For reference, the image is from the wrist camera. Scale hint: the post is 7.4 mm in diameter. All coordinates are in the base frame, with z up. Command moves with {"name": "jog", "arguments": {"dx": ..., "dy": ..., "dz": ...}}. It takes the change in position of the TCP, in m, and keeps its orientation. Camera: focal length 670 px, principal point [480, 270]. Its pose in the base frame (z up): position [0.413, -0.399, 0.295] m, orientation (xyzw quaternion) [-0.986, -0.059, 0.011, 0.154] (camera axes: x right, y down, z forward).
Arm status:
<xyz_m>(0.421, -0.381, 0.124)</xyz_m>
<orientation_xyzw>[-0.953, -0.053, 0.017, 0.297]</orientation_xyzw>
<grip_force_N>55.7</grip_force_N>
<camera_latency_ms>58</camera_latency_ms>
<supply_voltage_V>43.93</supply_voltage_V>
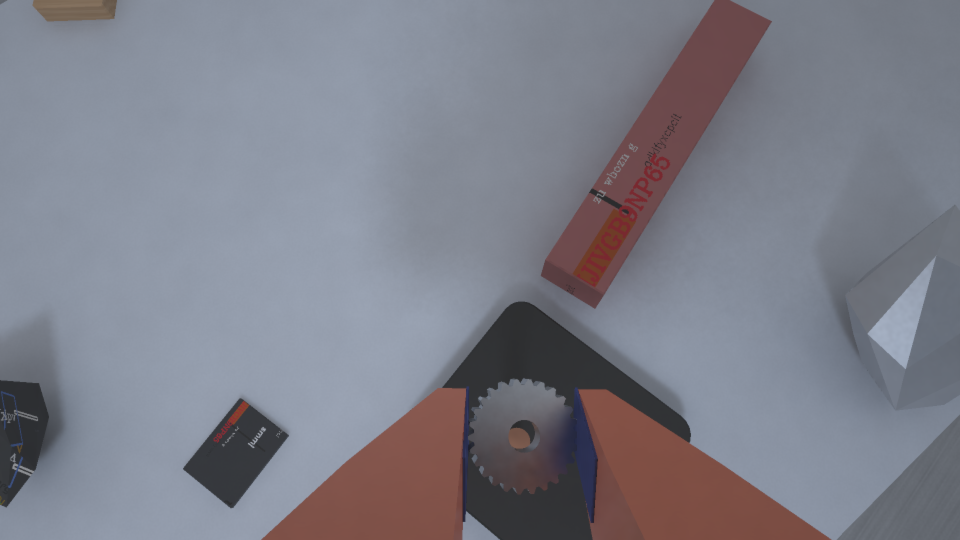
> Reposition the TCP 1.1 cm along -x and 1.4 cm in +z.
{"name": "jog", "arguments": {"dx": -0.011, "dy": 0.000, "dz": 0.014}}
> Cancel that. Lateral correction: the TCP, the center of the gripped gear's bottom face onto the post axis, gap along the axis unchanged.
{"name": "jog", "arguments": {"dx": 0.000, "dy": -0.001, "dz": 0.000}}
